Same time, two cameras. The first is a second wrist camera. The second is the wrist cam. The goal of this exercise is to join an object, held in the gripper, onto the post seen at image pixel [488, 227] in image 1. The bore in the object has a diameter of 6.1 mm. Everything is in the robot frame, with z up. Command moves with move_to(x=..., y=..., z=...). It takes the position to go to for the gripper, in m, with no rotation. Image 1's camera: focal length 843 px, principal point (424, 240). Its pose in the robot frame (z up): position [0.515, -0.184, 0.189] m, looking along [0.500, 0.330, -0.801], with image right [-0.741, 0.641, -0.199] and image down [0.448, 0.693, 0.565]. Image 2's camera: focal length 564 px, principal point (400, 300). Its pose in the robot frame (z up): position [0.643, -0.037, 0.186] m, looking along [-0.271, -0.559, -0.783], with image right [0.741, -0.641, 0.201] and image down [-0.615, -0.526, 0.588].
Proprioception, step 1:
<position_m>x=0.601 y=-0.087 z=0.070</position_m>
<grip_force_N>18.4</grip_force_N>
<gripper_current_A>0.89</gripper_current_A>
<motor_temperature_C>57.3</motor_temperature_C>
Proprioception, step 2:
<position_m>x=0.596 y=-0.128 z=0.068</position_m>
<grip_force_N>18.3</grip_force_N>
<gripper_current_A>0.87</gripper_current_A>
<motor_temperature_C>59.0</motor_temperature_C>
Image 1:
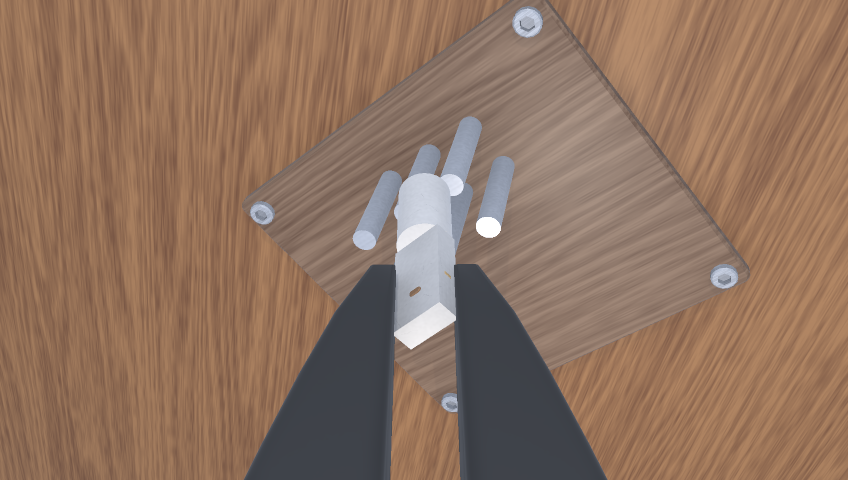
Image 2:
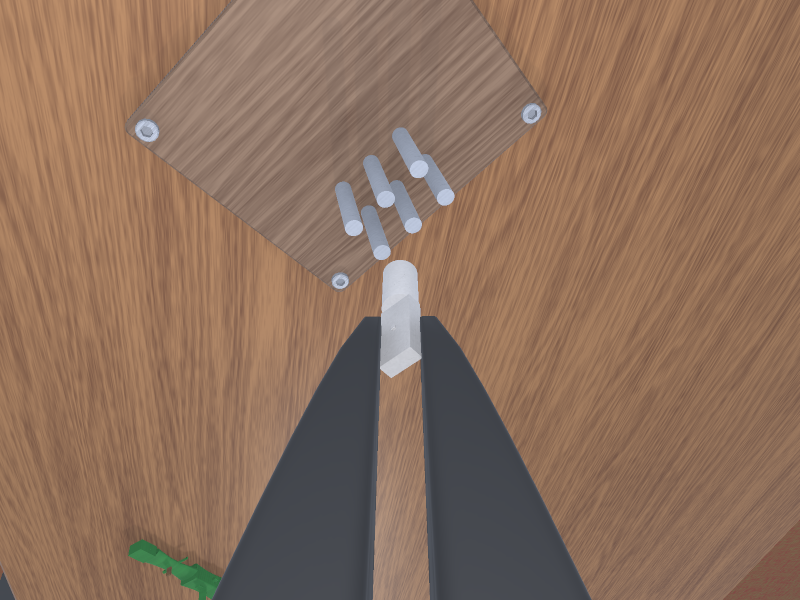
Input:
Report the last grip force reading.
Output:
18.3 N
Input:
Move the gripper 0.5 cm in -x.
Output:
move_to(x=0.591, y=-0.128, z=0.068)
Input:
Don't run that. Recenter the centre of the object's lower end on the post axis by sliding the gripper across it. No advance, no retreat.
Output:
move_to(x=0.595, y=-0.110, z=0.068)
